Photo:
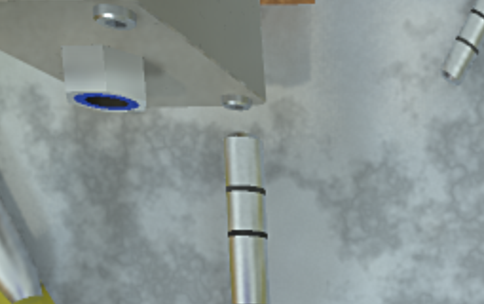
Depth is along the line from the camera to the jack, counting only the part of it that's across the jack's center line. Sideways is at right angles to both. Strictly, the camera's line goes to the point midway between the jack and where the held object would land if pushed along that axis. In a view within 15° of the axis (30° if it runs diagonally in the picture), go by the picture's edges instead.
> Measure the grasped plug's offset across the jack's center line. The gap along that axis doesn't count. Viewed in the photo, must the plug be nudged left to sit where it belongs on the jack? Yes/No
Yes
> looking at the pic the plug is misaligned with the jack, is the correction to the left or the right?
to the left
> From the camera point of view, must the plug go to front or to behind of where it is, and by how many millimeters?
To behind, 23 mm
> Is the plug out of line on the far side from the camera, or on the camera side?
On the camera side, 23 mm.
